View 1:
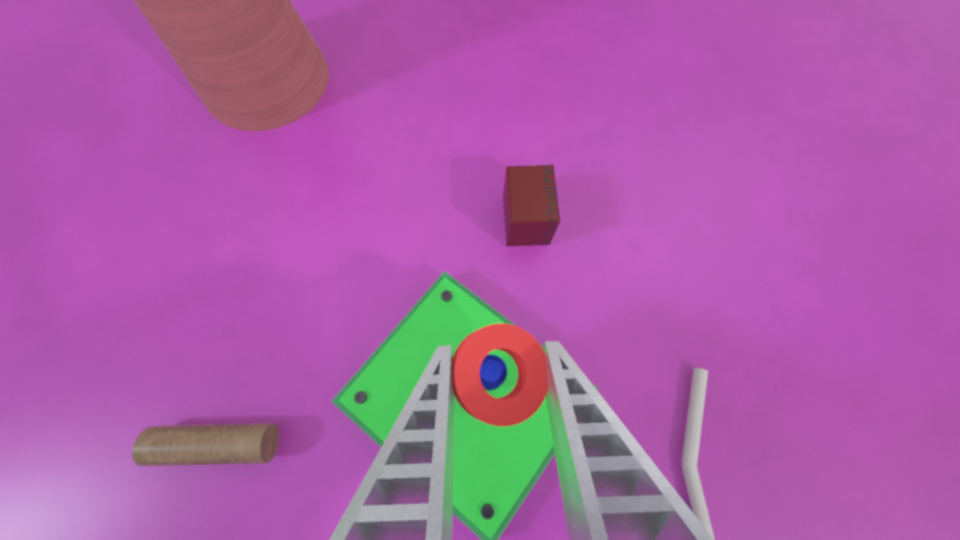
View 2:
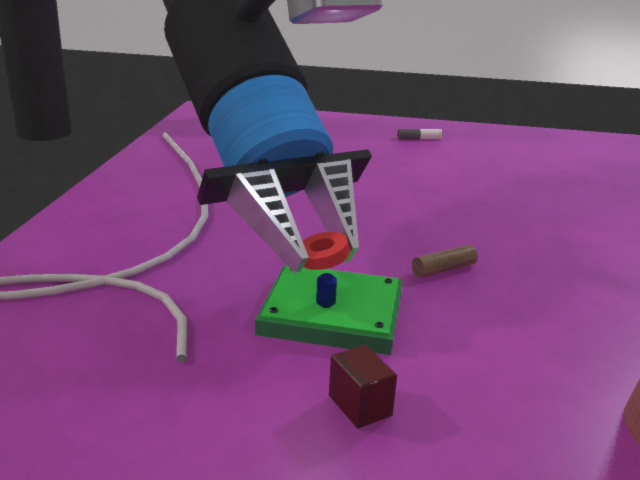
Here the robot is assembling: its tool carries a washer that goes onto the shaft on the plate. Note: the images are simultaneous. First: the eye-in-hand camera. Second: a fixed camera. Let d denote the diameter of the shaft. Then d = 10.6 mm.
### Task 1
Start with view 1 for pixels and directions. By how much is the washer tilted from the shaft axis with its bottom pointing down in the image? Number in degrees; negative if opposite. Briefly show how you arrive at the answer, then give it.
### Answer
Bottom at (495, 373)
10 mm back along its center line: (507, 373)
If it were straight, that would be at (497, 370)
The difference has a component of 3.1 px down in the image
At about 3.98 px/mm, that's 3.1 / 3.98 = 0.8 mm
Its rear end leans asin(0.8 / 10) = 5° that way, so its bottom points up in the image
Final answer: -5

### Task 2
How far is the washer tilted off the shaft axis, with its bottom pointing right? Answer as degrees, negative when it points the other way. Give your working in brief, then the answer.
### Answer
Bottom at (495, 373)
10 mm back along its center line: (507, 373)
If it were straight, that would be at (497, 370)
The difference has a component of 9.6 px right
At about 3.88 px/mm, that's 9.6 / 3.88 = 2.5 mm
Its rear end leans asin(2.5 / 10) = 14° that way, so its bottom points left
Final answer: -14

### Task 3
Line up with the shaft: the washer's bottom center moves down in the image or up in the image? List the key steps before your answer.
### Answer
Bottom at (495, 373), shaft at (490, 370)
Gap along the axis ≈ 10.9 mm
Pushed straight on, it lands at (494, 376)
Its miss has a component of 5.8 px down in the image
Scale that way ≈ 3.33 px/mm
Offset = 5.8 / 3.33 = 1.7 mm
Final answer: up

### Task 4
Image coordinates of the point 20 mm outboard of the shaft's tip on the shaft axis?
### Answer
(493, 363)

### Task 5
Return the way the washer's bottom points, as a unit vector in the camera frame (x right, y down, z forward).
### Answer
[-0.24, 0.24, 0.94]

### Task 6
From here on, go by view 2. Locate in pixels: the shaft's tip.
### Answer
(327, 275)

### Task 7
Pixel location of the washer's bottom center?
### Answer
(324, 256)

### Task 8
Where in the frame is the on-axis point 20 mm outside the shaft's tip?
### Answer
(328, 241)

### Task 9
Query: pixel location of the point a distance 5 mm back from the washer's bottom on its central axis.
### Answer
(322, 248)

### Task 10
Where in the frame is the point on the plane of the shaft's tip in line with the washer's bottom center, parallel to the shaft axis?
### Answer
(323, 274)

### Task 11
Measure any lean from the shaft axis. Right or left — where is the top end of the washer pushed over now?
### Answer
It is pushed over to the left.

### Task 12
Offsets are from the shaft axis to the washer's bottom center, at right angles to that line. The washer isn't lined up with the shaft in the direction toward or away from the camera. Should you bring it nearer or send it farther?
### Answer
Nearer

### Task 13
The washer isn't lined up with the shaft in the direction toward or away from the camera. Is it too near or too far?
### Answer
Too far
